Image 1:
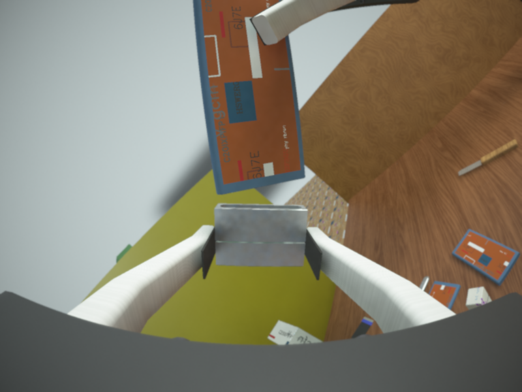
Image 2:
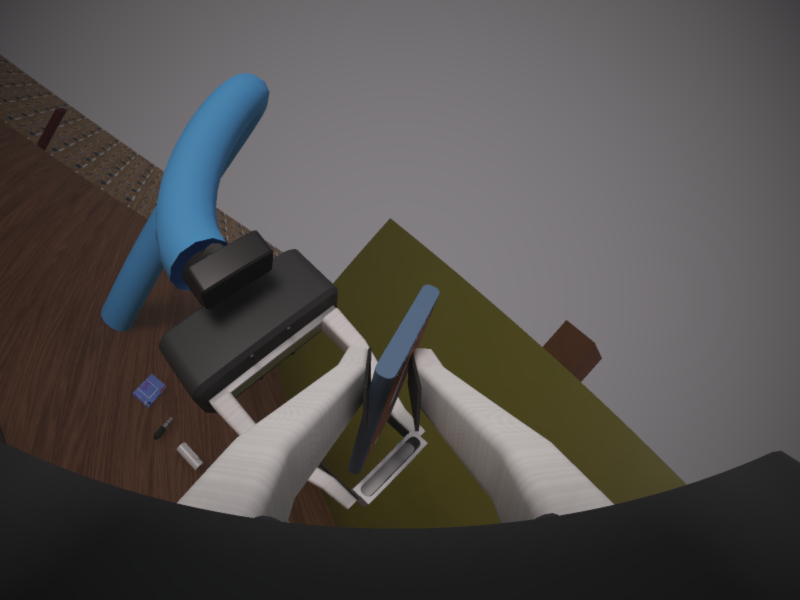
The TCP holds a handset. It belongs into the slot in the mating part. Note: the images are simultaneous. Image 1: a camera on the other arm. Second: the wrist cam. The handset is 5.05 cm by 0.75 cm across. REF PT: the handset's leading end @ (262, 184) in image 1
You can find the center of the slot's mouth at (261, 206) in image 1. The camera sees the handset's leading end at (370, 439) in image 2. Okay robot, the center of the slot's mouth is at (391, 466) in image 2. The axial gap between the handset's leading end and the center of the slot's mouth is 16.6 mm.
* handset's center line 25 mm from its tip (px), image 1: (257, 138)
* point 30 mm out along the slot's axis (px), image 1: (262, 158)
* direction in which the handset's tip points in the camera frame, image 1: [0.12, 0.95, 0.28]
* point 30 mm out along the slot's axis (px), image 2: (399, 459)
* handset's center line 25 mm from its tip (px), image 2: (376, 422)
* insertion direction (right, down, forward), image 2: [-0.18, 0.54, 0.82]
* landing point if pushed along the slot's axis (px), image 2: (367, 444)
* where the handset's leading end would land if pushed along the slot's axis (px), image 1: (262, 214)
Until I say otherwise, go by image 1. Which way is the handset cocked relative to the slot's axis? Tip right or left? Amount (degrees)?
8° right
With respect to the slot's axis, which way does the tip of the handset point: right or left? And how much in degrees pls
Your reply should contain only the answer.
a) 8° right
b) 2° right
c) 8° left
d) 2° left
a
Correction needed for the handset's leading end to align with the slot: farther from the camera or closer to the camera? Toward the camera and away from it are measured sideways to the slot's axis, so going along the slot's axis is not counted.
farther
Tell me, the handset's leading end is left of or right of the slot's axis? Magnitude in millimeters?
1 mm right
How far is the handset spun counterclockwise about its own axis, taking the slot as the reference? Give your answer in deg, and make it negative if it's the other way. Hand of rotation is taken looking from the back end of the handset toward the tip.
17
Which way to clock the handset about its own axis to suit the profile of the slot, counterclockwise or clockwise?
clockwise
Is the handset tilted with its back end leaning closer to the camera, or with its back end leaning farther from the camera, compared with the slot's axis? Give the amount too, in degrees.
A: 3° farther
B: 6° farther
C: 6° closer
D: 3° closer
C
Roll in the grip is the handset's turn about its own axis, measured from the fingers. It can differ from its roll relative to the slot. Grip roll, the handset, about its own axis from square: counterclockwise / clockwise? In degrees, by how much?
24° clockwise
